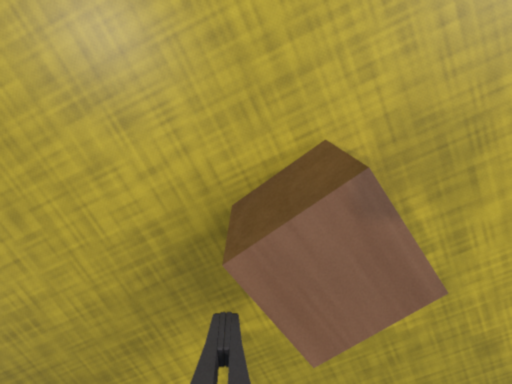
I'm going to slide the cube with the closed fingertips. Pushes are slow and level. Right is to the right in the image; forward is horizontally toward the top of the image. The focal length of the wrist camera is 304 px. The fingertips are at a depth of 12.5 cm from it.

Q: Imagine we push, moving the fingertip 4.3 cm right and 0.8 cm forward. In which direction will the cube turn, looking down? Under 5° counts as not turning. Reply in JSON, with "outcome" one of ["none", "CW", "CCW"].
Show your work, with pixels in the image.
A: The push goes from (226, 321) to (332, 304).
In the image, it goes mostly right.
The center of mass is at (320, 241). Projected to the push's height, it's at (327, 256).
The push's line passes below the center of mass.
Pushing right, below the center of mass, turns it counterclockwise.
Answer: {"outcome": "CCW"}
